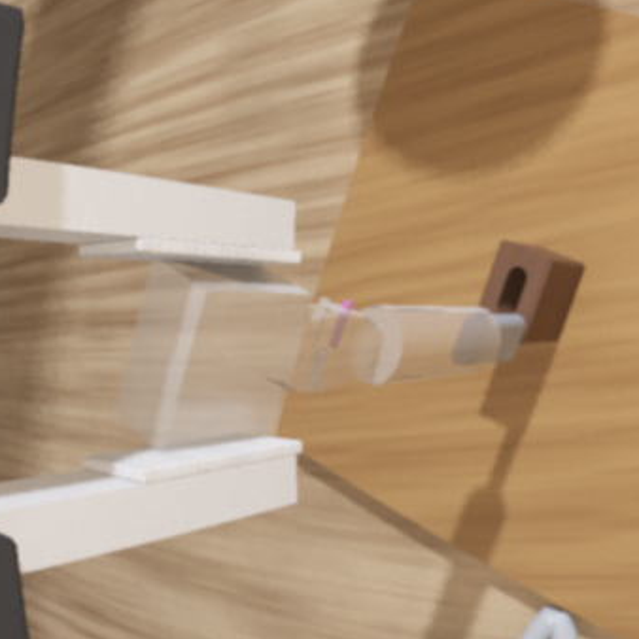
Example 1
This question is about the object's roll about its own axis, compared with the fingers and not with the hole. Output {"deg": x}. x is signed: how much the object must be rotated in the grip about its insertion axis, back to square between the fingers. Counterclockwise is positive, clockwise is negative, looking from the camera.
{"deg": 24}
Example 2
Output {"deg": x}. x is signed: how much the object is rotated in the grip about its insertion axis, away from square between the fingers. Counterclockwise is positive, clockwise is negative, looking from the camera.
{"deg": -24}
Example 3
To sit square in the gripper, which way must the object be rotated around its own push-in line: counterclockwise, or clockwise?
It must be rotated counterclockwise, by 24 degrees.
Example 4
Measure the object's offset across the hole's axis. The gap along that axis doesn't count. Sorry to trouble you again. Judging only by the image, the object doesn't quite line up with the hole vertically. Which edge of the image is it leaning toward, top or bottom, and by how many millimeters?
Bottom, 8.9 mm
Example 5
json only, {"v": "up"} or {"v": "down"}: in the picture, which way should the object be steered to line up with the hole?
{"v": "up"}
